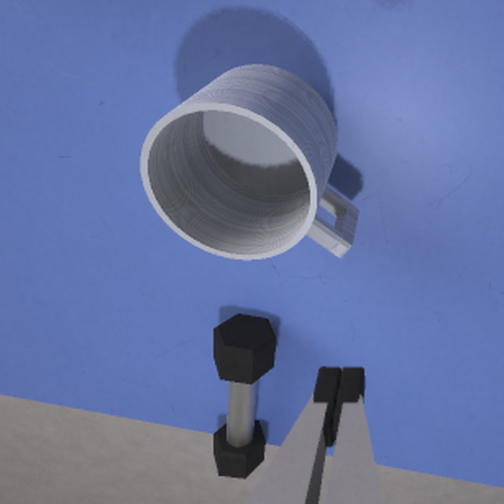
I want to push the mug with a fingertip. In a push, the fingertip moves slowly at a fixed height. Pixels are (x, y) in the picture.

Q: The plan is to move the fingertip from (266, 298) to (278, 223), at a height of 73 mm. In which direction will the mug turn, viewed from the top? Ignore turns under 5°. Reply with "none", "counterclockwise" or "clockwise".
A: counterclockwise

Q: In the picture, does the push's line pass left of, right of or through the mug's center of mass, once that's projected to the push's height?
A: Right of it

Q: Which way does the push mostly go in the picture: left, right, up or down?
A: up
